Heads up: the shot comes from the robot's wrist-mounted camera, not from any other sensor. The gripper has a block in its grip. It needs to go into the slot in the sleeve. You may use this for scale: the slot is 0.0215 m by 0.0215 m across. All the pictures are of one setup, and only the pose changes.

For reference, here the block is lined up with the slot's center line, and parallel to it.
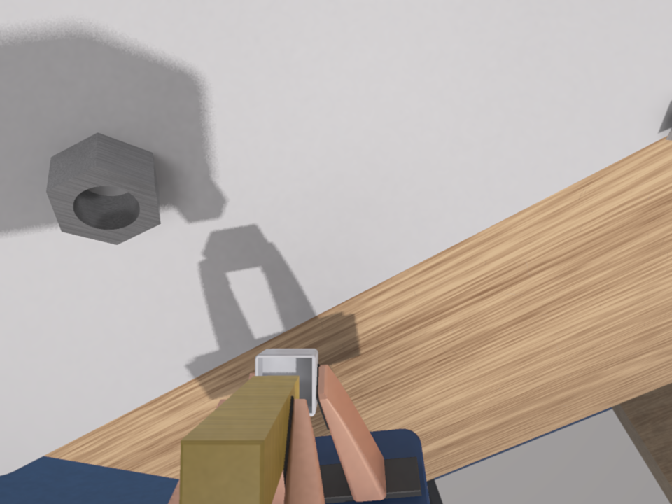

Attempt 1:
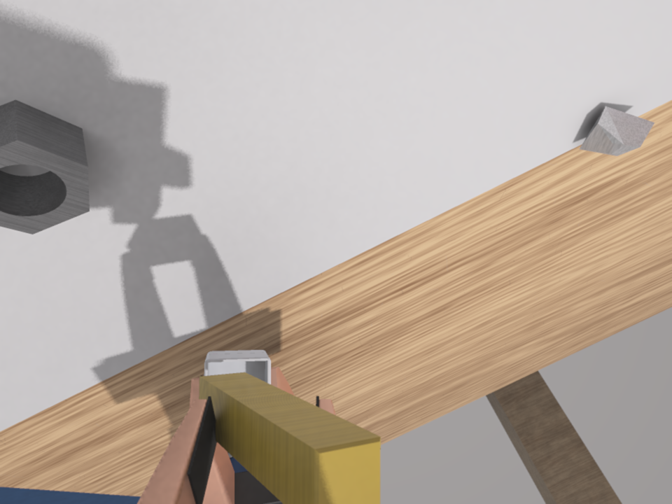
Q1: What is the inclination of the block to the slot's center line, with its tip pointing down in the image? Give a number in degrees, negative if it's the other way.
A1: -2
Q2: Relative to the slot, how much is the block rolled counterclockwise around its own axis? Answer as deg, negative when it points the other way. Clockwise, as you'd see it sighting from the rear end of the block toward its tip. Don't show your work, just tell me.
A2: 0
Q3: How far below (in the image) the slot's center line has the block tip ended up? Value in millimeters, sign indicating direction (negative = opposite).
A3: -1.0
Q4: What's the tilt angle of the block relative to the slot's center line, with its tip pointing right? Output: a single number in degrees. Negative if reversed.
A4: -19
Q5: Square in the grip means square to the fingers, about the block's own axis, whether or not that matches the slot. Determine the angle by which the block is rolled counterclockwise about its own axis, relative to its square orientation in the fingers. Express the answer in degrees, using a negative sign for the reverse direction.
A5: -1
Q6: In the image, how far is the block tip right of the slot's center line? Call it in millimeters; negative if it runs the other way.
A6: -5.7
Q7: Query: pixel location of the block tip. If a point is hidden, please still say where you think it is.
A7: [221, 397]
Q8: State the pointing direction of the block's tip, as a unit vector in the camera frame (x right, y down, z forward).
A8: [-0.51, 0.03, 0.86]

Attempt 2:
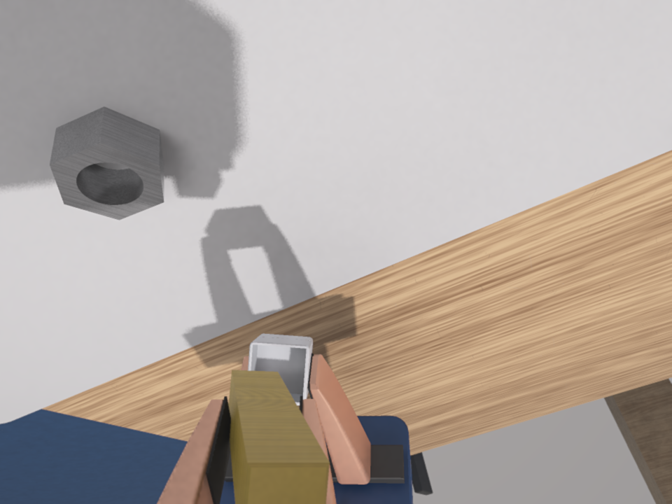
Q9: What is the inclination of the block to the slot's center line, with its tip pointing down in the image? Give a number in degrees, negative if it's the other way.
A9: -1
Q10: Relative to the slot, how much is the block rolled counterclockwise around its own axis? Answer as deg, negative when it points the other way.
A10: -1
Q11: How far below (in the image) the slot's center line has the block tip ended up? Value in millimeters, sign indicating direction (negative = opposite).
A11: 0.5
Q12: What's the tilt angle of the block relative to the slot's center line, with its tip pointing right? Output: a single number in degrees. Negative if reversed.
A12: -15
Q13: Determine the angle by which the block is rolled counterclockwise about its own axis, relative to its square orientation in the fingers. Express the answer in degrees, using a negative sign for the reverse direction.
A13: -6
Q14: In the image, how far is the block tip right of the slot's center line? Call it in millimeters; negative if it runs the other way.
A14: -4.6
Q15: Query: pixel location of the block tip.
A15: [252, 393]
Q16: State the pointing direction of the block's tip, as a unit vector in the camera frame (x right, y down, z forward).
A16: [-0.24, 0.01, 0.97]

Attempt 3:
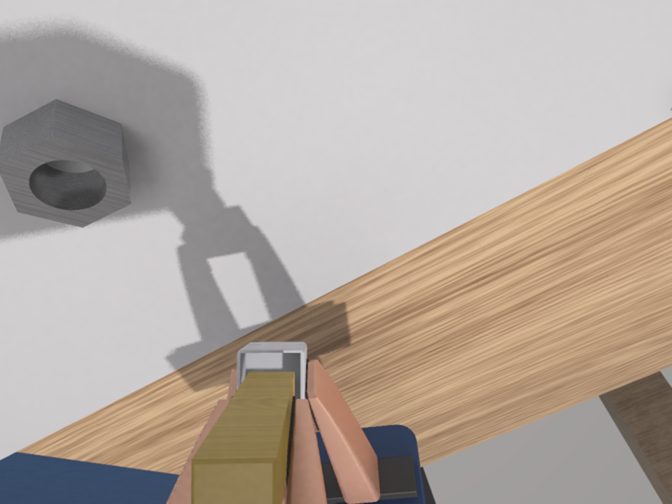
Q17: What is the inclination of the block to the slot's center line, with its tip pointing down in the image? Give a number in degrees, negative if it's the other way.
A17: -2
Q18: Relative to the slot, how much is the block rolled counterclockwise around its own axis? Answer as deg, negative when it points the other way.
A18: 0
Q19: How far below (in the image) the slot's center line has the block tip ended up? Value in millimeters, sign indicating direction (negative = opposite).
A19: 2.4
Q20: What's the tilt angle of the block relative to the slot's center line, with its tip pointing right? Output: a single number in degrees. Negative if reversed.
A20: -1
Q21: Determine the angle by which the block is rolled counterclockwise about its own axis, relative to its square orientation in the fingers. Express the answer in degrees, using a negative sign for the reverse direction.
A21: 0
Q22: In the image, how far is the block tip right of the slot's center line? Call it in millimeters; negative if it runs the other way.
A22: 1.3
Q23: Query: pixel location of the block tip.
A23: [271, 394]
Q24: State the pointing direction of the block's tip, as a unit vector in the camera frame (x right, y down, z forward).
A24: [-0.04, 0.04, 1.00]

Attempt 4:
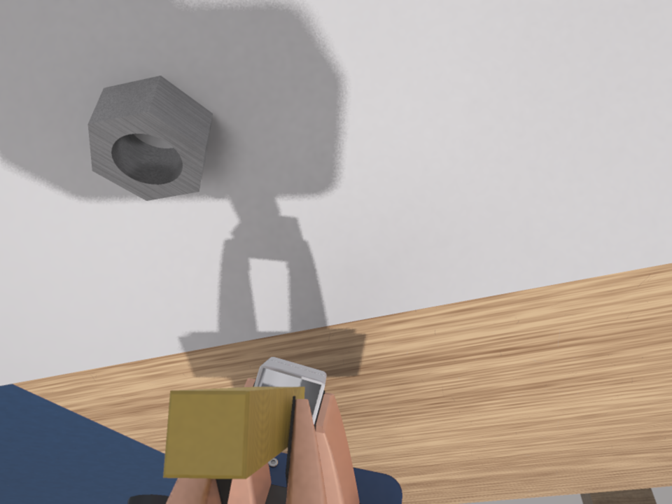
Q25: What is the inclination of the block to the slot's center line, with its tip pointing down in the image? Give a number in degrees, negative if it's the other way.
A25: 9
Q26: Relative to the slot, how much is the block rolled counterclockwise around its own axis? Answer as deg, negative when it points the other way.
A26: 16
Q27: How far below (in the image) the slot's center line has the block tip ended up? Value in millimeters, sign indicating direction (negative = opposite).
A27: 0.3
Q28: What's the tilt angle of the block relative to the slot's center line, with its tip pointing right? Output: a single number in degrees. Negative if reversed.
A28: 4
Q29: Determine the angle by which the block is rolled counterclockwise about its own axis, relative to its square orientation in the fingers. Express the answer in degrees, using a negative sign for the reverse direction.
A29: 0
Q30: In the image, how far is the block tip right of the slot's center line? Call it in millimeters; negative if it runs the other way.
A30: 0.0
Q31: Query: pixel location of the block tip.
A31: [281, 410]
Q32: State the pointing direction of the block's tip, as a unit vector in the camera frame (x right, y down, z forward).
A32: [0.07, 0.25, 0.97]

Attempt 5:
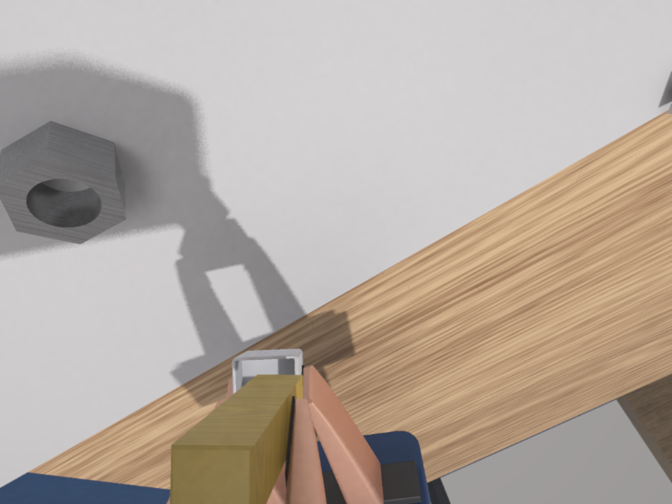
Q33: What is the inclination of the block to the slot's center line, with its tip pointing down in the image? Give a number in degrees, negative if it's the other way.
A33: -1
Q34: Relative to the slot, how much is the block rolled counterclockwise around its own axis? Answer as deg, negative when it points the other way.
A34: -2
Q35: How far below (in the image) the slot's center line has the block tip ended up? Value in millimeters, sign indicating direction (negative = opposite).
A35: 0.9
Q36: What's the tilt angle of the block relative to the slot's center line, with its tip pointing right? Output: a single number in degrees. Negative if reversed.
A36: 2
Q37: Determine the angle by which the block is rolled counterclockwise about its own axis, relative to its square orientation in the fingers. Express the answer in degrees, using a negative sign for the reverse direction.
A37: 0
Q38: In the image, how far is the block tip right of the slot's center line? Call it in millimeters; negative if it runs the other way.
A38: 6.4
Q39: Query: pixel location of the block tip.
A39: [280, 397]
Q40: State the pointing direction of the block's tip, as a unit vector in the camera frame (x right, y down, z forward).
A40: [0.05, 0.08, 1.00]

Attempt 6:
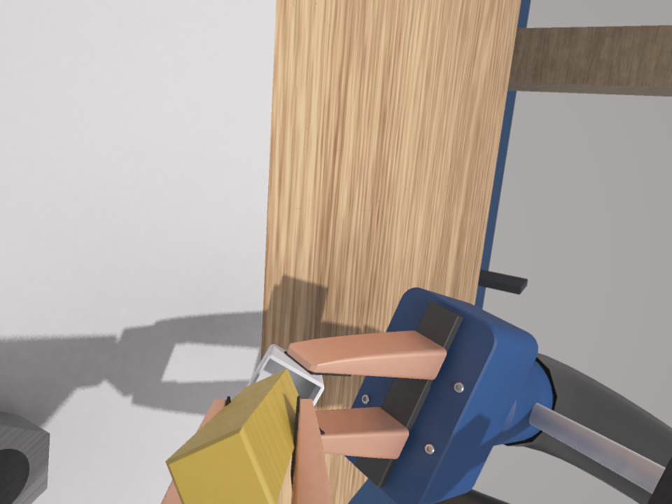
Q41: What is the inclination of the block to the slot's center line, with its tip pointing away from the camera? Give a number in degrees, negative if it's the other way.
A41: 4
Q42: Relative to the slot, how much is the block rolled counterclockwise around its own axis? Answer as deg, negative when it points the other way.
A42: -36
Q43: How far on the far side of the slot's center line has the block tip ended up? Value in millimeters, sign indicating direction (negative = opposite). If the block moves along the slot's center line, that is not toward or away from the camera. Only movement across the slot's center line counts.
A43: -2.4
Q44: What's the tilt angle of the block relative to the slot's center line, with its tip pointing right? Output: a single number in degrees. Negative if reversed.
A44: 5
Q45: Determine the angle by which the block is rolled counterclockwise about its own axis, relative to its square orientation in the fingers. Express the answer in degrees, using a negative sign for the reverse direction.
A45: 24
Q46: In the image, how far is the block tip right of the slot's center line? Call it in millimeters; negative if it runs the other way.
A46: -1.7
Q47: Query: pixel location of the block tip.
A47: [275, 398]
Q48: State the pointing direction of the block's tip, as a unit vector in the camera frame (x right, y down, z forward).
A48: [0.01, 0.09, 1.00]

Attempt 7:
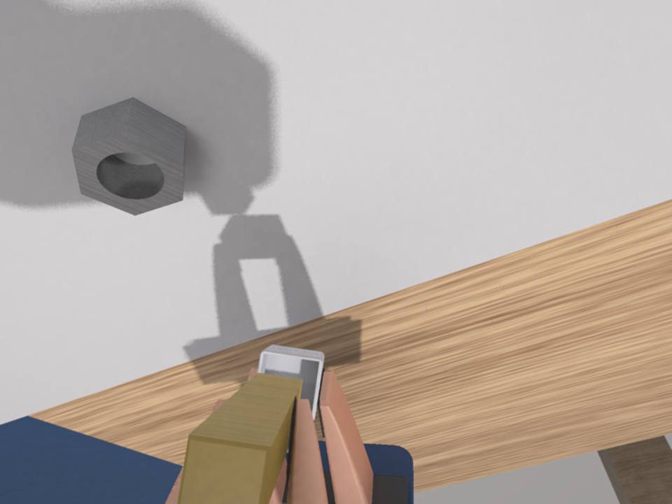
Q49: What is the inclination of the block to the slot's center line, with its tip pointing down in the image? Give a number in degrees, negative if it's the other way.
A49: 0
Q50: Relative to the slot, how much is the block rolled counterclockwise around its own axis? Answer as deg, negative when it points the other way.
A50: 0
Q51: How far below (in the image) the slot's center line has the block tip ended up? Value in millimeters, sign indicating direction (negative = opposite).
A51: 1.1
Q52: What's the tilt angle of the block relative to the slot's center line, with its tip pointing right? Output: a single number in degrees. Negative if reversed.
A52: 0
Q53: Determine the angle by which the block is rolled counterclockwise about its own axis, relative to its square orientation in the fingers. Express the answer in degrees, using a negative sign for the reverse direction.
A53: -8
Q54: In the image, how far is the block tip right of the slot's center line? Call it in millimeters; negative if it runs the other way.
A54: -1.5
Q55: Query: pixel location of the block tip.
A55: [277, 398]
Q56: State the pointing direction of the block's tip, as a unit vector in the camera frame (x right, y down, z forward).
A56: [0.01, 0.09, 1.00]
